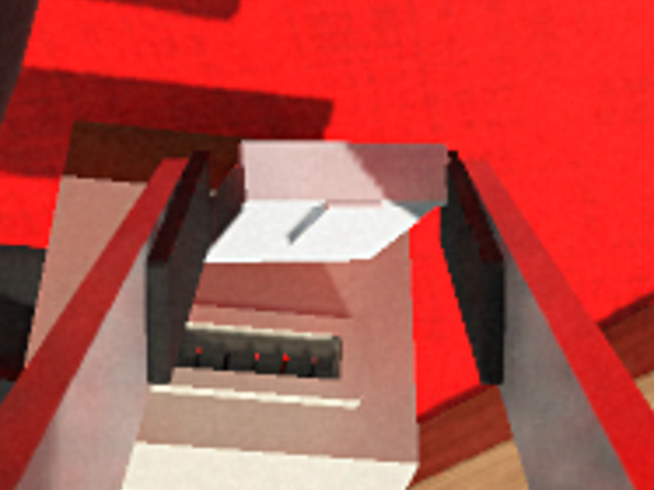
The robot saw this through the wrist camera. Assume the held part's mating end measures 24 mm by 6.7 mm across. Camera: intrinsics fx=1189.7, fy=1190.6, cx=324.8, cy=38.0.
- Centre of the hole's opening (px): (258, 350)
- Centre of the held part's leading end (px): (285, 237)
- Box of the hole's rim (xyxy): [170, 321, 341, 380]
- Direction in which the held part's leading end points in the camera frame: [-0.31, 0.42, 0.85]
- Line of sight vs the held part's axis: 23°
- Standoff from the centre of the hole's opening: 19.6 mm
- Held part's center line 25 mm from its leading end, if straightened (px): (312, 124)
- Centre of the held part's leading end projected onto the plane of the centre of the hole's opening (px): (267, 309)

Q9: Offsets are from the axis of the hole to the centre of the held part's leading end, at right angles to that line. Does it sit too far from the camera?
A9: Yes.

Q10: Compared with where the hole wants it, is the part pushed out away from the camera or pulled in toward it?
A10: Pushed out

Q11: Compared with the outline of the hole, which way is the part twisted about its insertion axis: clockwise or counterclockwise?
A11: It's twisted counterclockwise.

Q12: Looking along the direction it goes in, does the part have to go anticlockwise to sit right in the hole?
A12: No

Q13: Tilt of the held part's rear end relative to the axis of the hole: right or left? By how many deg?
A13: Right, 12°

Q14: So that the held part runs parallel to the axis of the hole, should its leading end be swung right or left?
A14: Right

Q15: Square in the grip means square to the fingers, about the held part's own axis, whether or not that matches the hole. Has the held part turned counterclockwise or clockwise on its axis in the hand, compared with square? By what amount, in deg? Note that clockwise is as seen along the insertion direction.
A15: Counterclockwise, 6°

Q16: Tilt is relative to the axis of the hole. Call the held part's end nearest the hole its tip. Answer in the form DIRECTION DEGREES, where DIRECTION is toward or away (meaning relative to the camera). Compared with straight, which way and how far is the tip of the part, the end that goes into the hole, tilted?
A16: away 13

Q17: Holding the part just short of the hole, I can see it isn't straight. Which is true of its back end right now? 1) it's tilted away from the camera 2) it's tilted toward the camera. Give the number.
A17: 2
